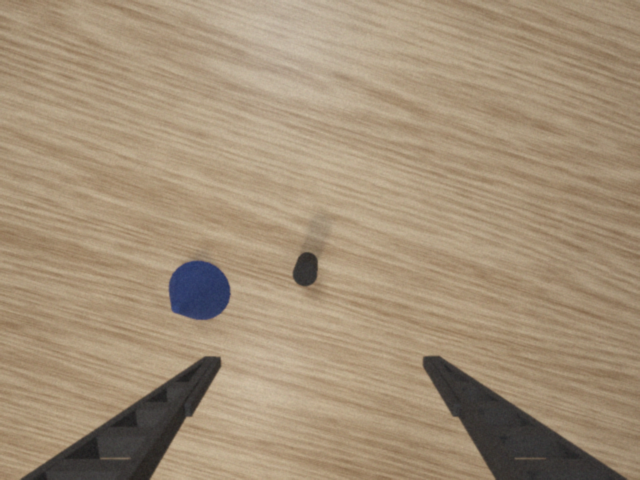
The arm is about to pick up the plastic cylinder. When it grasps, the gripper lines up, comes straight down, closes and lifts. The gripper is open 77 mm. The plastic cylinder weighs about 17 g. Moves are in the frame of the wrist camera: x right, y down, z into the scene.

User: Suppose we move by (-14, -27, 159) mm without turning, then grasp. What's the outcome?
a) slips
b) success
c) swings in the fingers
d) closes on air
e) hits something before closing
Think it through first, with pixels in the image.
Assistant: Open fingertips: (266, 260) and (345, 259)
Their height above the table: 29 mm
Way in: clear.
The fingers overlap it by 17 mm from their tips.
They meet a corner or a slope.
That's too steep for friction to hold.
Answer: a

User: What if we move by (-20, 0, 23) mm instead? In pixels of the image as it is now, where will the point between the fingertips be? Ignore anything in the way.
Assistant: (279, 338)

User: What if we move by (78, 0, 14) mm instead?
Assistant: (500, 346)

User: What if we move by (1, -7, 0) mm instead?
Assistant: (324, 342)

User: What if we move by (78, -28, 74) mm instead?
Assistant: (440, 268)

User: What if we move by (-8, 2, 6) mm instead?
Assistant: (302, 359)

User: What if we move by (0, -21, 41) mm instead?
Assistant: (321, 287)

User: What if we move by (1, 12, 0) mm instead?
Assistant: (325, 392)

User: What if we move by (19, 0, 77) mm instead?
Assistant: (349, 309)
